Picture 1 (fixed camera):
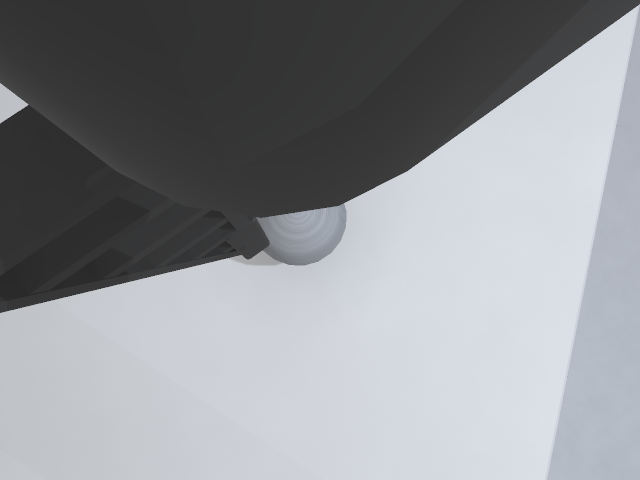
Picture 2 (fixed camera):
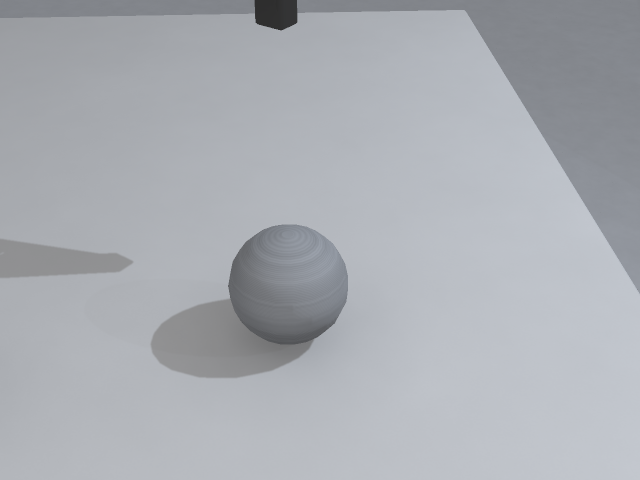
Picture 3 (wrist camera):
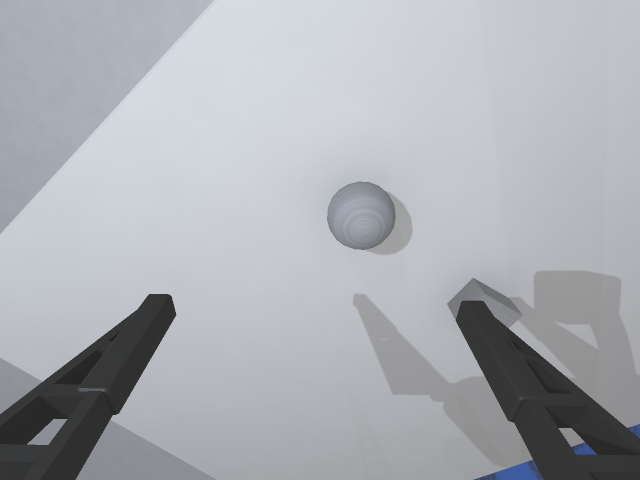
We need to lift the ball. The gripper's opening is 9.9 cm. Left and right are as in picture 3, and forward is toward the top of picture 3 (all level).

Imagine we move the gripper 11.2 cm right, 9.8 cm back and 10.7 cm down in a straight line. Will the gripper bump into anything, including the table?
No.
